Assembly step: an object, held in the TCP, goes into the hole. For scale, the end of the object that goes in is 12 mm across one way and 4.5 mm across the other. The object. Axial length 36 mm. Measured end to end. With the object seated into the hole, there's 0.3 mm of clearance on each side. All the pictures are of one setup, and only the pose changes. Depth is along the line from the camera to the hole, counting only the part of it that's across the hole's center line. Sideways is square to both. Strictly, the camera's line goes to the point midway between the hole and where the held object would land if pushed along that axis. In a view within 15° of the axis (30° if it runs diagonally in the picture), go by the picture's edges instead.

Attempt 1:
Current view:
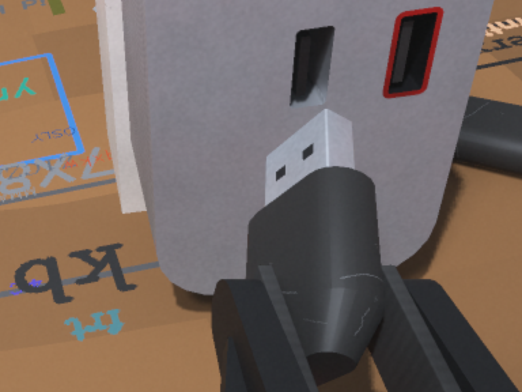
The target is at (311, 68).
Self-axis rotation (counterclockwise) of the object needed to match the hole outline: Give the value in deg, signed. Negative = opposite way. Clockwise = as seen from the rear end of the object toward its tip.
34.6
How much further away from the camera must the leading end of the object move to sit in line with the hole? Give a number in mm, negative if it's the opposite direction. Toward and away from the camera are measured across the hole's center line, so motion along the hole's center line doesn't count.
-3.5
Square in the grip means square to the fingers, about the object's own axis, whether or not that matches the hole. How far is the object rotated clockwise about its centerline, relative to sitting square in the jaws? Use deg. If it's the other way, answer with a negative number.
23.3
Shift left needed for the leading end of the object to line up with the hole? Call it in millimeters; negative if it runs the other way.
-5.0
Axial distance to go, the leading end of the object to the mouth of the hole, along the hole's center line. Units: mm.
9.3 mm

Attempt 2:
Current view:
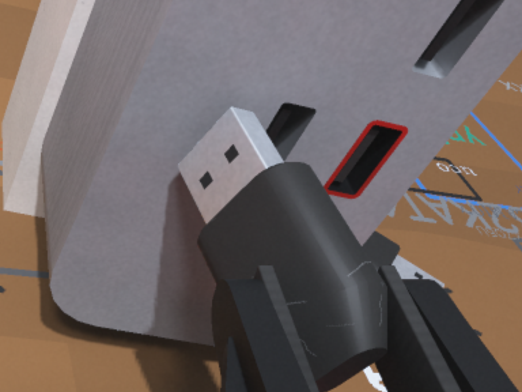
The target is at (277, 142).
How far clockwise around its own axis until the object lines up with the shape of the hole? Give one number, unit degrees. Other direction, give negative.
-11.5
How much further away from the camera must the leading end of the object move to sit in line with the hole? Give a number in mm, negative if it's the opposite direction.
6.1
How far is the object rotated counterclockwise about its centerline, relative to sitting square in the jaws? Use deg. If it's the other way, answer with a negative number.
-27.2
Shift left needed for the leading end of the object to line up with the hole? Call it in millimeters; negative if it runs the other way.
-7.7
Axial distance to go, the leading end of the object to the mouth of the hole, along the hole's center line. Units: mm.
1.5 mm

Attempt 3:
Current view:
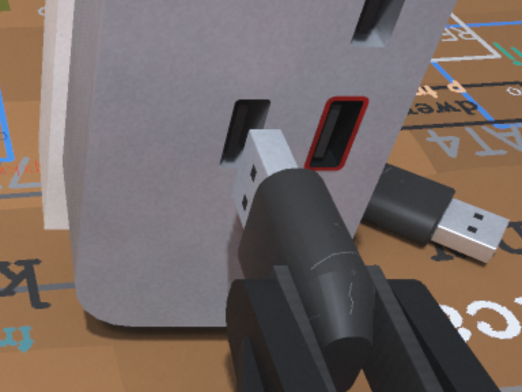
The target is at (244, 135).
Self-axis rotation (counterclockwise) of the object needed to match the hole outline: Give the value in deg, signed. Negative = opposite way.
0.0
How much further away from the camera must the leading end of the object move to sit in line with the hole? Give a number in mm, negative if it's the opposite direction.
0.0
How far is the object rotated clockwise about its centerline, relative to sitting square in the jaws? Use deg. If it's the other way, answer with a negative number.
0.0
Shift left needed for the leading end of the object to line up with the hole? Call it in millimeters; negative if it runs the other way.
0.0
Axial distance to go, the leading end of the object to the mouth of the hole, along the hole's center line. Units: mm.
6.6 mm

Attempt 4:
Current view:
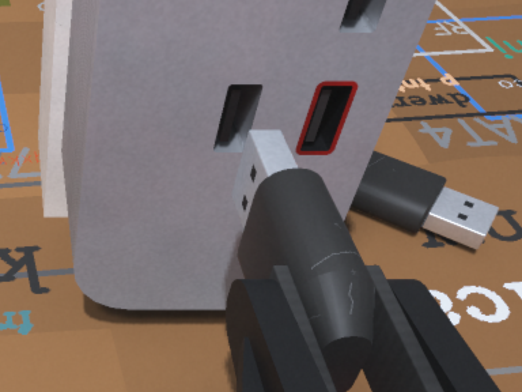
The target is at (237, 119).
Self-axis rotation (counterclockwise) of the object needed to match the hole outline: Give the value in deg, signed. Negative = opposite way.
0.0
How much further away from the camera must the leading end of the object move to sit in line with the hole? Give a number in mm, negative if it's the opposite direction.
0.3
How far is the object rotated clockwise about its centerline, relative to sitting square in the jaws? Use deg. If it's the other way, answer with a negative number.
0.0
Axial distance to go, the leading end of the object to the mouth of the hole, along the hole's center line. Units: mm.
11.2 mm

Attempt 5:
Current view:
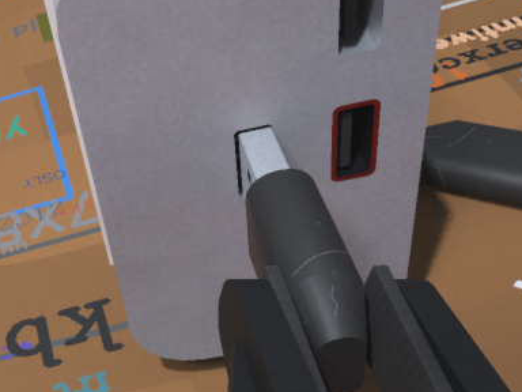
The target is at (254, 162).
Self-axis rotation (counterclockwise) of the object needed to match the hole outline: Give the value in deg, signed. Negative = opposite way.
0.0
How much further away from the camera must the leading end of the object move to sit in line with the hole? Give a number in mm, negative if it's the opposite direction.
0.1
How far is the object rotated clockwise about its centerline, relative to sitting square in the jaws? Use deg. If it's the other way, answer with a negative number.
-15.5
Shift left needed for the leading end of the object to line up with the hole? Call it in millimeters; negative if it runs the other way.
0.2
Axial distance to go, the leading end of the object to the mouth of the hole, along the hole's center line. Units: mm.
0.2 mm

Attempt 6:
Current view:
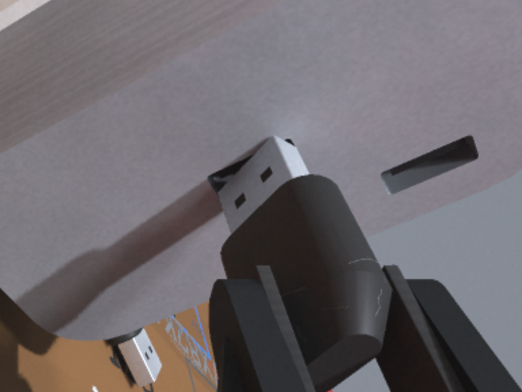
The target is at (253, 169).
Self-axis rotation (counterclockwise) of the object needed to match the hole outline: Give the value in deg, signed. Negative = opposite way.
-26.3
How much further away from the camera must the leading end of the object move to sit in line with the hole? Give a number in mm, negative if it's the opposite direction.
0.0
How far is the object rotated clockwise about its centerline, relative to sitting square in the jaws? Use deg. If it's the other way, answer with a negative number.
29.5
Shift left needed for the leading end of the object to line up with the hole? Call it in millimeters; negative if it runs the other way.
0.2
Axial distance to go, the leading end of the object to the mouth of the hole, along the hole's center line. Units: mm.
0.4 mm

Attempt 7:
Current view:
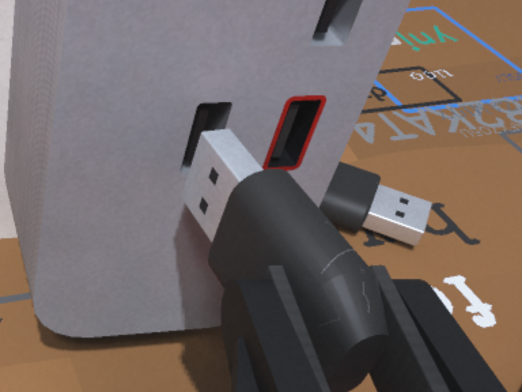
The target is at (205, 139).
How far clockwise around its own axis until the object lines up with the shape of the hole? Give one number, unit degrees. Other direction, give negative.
-1.7
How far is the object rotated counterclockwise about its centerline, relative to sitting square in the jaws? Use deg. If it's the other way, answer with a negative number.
-4.2
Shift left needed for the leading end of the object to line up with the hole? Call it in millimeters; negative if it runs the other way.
-1.7
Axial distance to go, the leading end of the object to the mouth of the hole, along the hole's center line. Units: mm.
4.6 mm

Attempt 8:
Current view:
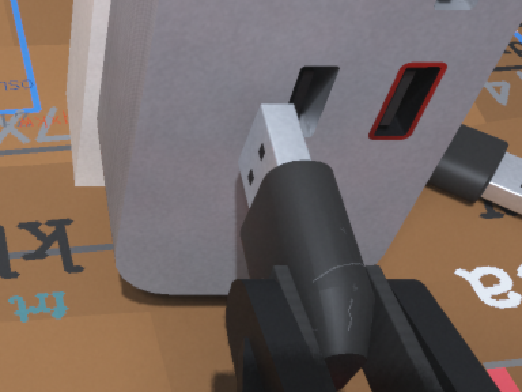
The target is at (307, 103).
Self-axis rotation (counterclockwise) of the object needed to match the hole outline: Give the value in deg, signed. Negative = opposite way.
0.4
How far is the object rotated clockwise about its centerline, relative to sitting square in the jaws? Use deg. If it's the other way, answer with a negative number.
0.0
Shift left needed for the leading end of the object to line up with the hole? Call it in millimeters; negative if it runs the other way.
-6.5
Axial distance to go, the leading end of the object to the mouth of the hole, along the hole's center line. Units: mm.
3.1 mm
